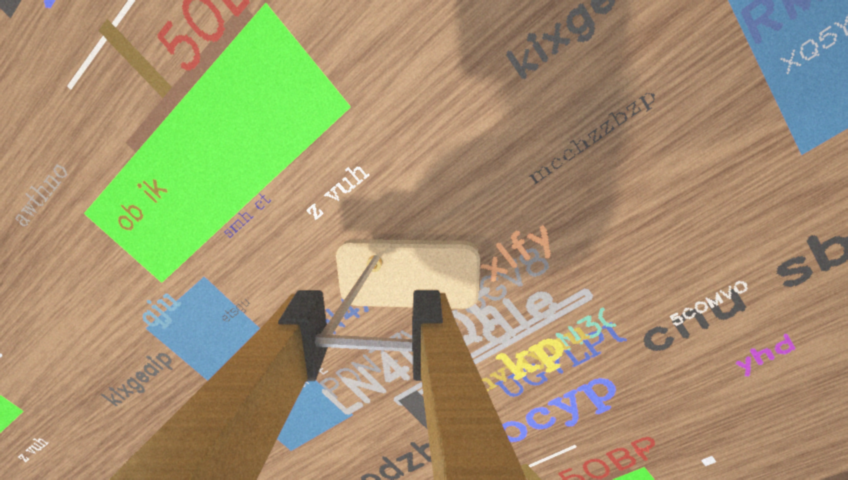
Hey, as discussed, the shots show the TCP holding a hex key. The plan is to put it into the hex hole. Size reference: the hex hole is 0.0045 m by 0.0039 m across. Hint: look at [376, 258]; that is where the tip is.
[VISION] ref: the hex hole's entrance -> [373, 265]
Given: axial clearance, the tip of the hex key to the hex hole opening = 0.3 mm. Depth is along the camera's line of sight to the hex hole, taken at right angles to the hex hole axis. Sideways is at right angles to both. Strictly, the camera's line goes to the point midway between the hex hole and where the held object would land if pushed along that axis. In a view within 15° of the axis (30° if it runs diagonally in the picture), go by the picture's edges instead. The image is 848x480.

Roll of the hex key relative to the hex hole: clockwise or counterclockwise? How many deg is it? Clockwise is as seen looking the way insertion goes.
Unclear from this view: probably between 18° clockwise and 20° counterclockwise. A closer look or another angle would help.

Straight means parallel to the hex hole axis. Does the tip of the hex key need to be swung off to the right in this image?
No.

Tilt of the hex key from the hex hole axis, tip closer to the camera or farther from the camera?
Farther

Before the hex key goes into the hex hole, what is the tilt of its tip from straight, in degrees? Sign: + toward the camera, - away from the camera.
-6°

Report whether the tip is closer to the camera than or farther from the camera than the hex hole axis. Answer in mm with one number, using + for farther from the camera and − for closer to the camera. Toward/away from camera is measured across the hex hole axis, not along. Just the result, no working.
-5

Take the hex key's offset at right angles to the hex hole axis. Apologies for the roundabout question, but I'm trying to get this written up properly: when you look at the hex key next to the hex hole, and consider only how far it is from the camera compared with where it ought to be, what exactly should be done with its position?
Move it farther from the camera
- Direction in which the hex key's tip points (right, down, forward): [0.08, -0.27, 0.96]
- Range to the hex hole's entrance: 19.4 cm
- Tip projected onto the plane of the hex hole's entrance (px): [376, 257]
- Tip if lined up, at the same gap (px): [373, 265]
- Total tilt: 6°
